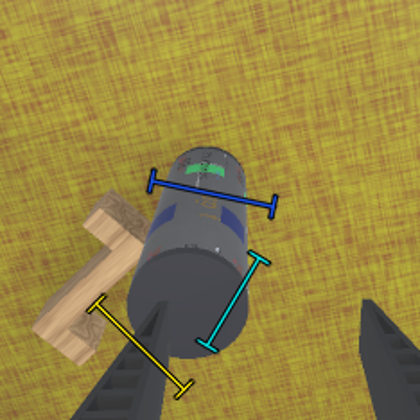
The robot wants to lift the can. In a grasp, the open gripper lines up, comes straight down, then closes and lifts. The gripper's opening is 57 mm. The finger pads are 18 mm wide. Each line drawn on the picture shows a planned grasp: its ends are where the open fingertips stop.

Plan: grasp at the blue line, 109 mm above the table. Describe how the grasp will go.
The fingers miss it, and close on air.
